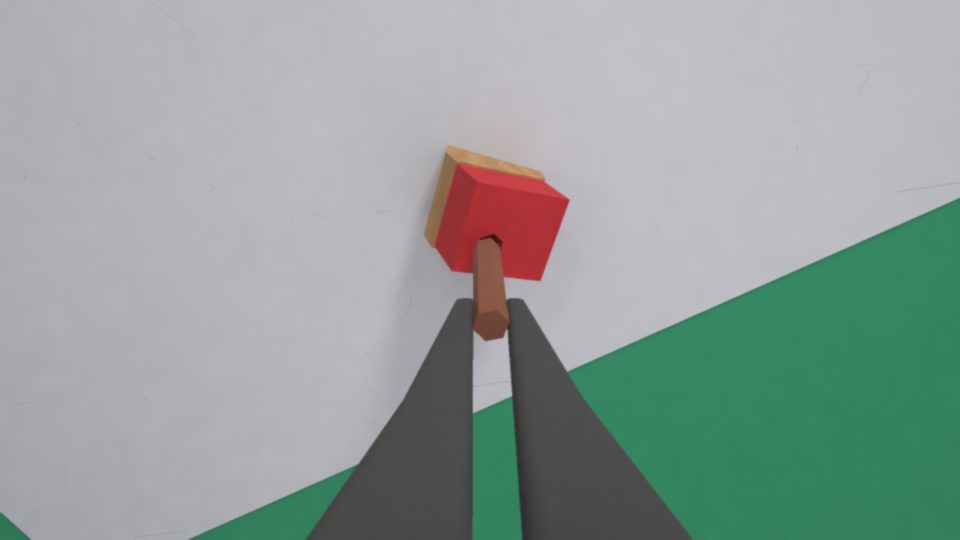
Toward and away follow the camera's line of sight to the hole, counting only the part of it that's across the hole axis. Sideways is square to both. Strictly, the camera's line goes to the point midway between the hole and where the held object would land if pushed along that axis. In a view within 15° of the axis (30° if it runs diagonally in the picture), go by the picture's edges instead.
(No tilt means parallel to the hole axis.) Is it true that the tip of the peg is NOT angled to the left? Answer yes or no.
yes
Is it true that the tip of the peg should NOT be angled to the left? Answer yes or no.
no
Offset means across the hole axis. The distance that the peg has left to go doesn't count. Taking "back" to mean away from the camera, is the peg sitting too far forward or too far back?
too far forward
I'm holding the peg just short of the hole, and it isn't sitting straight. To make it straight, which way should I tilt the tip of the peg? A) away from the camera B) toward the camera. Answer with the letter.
B
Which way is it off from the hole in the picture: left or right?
Left
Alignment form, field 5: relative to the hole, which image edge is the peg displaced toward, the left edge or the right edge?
Left edge
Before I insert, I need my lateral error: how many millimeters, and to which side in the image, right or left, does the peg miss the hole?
1.4 mm, left
